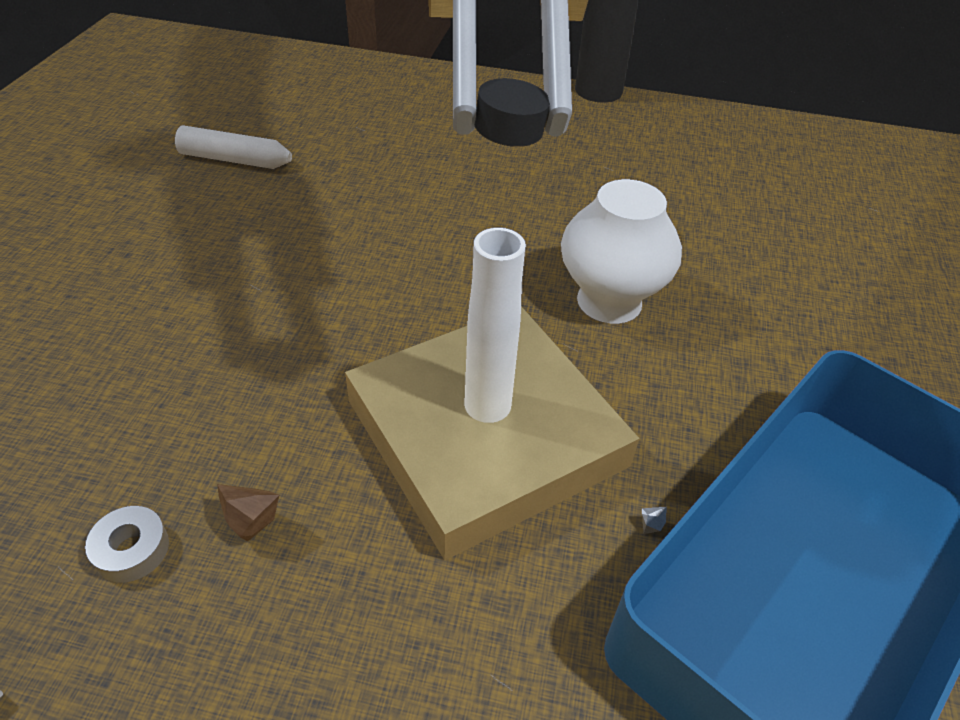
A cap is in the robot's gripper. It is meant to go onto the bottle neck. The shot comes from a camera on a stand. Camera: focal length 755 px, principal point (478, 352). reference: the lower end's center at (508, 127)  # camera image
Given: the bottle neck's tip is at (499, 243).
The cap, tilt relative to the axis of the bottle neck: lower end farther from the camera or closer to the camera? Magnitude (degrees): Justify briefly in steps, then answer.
Lower end at (508, 127)
10 mm back along its center line: (512, 106)
If it were straight, that would be at (510, 106)
The difference has a component of 0.1 px farther from the camera
At about 1.16 px/mm, that's 0.1 / 1.16 = 0.1 mm
Its rear end leans asin(0.1 / 10) = 1° that way, so its lower end points closer to the camera
Final answer: 1° closer
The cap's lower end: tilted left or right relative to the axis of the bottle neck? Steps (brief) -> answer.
Lower end at (508, 127)
10 mm back along its center line: (512, 106)
If it were straight, that would be at (510, 106)
The difference has a component of 2.3 px right
At about 2.35 px/mm, that's 2.3 / 2.35 = 1.0 mm
Its rear end leans asin(1.0 / 10) = 6° that way, so its lower end points left
Final answer: left
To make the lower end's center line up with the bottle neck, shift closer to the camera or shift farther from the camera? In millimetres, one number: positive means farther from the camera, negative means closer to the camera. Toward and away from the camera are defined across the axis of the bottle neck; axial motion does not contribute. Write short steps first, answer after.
Lower end at (508, 127), bottle neck at (499, 243)
Gap along the axis ≈ 70.6 mm
Pushed straight on, it lands at (499, 254)
Its miss has a component of 11.8 px closer to the camera
Scale that way ≈ 1.23 px/mm
Offset = 11.8 / 1.23 = 9.6 mm
Final answer: +9.6
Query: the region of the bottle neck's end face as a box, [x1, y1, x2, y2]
[475, 228, 524, 258]
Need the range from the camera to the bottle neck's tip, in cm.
39.1 cm
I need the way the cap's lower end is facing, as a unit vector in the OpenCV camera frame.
[-0.14, 0.69, 0.71]
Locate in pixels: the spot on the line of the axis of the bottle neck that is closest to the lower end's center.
(508, 116)
